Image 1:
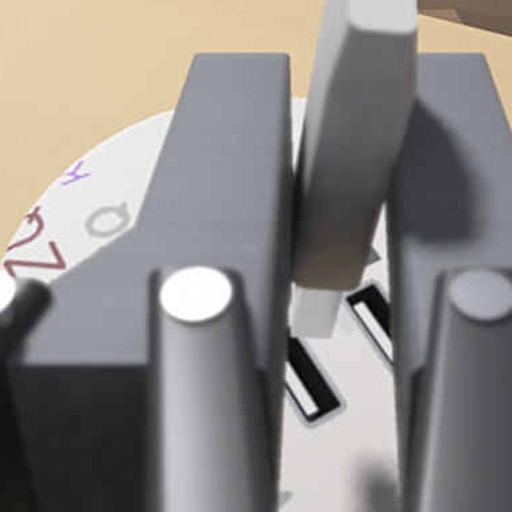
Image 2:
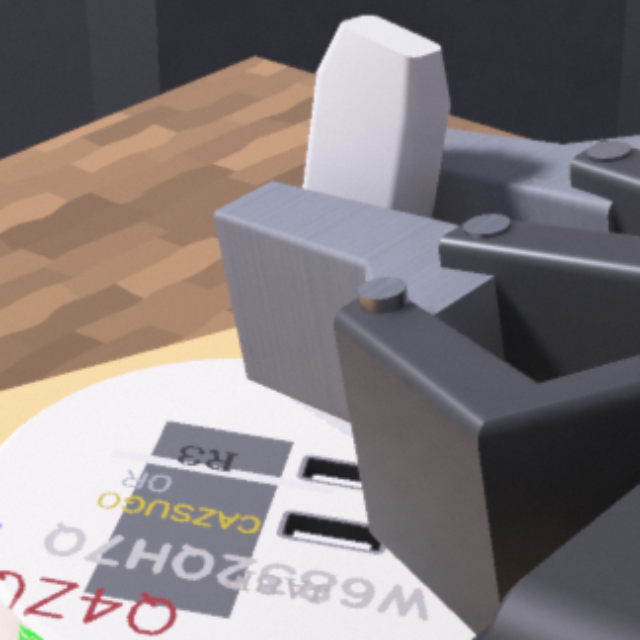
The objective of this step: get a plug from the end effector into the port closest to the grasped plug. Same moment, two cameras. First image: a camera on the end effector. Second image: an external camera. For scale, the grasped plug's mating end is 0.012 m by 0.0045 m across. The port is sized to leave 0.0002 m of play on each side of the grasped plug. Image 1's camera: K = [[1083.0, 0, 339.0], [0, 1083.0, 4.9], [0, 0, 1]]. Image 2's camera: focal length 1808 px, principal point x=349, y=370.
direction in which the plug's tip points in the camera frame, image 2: [-0.12, 0.84, 0.53]
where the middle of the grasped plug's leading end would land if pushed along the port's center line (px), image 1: x=296, y=364
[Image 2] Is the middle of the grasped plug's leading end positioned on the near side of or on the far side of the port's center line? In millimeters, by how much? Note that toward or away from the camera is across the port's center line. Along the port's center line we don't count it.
far side, 0.5 mm
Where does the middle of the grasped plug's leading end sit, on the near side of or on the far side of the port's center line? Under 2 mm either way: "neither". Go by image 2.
neither
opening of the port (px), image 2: x=333, y=532
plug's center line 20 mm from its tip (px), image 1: x=335, y=186
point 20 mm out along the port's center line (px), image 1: x=317, y=282
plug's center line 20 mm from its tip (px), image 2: x=357, y=270
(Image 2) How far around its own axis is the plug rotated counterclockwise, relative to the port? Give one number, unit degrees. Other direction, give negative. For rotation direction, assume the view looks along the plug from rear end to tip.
-33
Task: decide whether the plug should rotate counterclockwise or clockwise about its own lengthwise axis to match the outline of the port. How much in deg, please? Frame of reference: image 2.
counterclockwise, 33 deg
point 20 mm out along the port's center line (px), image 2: x=347, y=395
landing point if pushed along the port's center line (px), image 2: x=325, y=528
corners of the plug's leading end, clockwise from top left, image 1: x=293, y=242, x=332, y=245, x=331, y=340, x=290, y=337
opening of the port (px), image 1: x=299, y=373
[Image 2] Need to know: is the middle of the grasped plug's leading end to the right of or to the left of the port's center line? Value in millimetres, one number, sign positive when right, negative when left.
-1.0
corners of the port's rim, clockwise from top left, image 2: x=288, y=512, x=385, y=529, x=379, y=551, x=281, y=534
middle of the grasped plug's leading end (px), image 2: x=336, y=415
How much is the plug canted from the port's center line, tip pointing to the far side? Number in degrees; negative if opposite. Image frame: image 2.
1
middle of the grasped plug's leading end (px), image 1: x=312, y=289
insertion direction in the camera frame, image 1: [-0.13, 0.73, 0.67]
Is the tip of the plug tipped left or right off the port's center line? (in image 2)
left
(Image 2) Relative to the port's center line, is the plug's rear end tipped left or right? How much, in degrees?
right, 2 deg
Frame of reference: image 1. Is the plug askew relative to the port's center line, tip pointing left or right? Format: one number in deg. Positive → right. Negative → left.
-1
